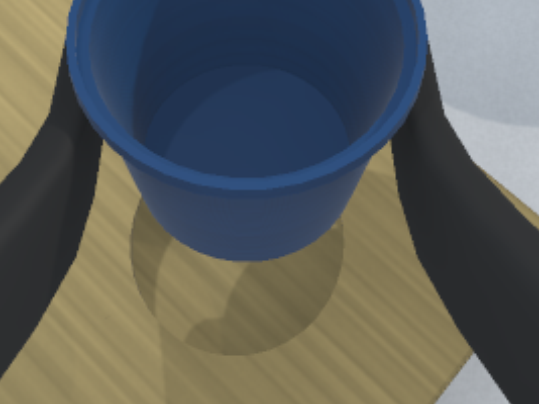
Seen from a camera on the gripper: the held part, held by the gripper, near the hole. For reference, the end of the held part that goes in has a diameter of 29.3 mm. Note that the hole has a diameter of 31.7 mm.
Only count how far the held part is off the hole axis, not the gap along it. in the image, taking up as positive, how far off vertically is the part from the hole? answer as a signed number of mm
+5 mm
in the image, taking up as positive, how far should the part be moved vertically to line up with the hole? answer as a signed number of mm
-5 mm
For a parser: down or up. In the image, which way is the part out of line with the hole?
up
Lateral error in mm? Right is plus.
3 mm
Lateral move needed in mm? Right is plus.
-3 mm
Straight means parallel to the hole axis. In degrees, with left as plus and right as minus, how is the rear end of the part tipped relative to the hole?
-4°
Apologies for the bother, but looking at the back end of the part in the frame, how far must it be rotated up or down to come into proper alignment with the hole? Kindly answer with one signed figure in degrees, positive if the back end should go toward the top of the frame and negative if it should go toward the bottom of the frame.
-14°
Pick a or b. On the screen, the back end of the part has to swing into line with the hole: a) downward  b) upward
a
